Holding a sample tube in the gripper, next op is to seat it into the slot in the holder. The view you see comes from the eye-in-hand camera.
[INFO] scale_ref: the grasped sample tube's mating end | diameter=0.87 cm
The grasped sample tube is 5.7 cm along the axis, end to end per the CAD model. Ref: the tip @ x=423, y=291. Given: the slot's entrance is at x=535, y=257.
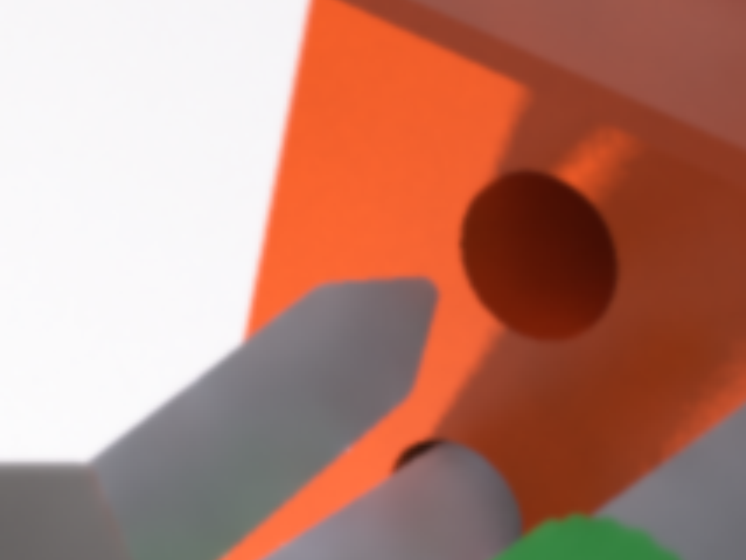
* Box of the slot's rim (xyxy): [459, 170, 617, 341]
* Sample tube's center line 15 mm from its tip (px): x=284, y=405
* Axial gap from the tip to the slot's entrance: 3.2 mm
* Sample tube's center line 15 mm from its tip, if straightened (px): x=263, y=381
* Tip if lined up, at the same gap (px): x=504, y=275
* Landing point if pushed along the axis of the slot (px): x=455, y=273
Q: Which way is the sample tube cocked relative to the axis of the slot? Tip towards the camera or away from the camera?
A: Away
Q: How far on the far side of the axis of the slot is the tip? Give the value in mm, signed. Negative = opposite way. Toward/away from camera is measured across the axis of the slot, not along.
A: +5.9
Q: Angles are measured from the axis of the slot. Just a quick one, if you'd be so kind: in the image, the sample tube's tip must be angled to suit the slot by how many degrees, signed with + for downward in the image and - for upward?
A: +7°
